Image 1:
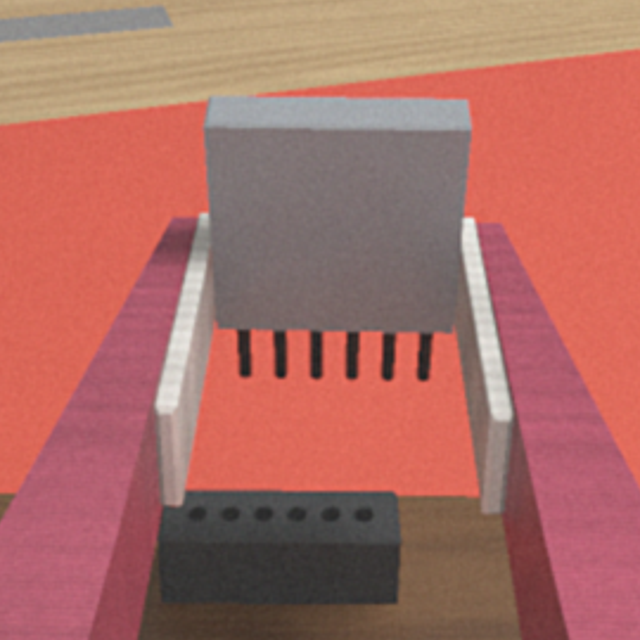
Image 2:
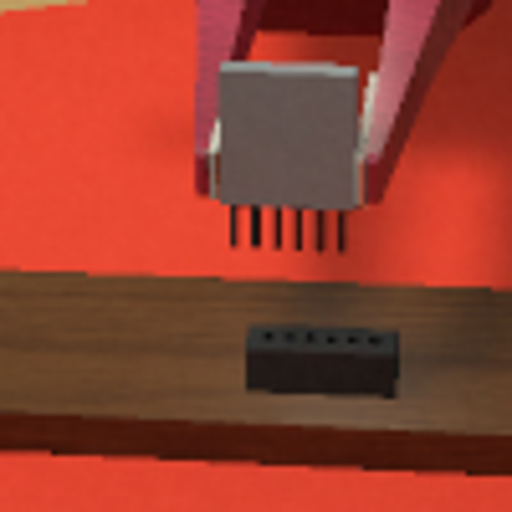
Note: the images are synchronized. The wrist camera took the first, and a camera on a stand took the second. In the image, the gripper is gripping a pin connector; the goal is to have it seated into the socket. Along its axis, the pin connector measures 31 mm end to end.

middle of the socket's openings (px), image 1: (279, 512)
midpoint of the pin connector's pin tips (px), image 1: (334, 375)
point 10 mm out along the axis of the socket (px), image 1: (279, 437)
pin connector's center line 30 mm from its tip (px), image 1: (337, 125)
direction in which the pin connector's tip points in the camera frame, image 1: [0.00, 0.83, 0.56]
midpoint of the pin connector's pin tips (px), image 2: (287, 248)
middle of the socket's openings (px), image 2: (322, 338)
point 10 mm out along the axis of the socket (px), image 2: (321, 287)
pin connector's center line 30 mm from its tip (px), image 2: (288, 76)
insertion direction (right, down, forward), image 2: [0.06, 0.87, 0.49]
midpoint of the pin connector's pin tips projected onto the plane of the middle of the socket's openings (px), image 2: (289, 337)
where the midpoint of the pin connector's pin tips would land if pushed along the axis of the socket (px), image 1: (331, 511)
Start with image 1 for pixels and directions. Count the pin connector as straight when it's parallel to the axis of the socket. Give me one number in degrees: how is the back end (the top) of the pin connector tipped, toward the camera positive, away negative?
+9.7°
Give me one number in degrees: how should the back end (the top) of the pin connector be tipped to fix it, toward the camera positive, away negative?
-9.7°
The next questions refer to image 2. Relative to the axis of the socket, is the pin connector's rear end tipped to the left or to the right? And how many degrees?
right, 1.3°
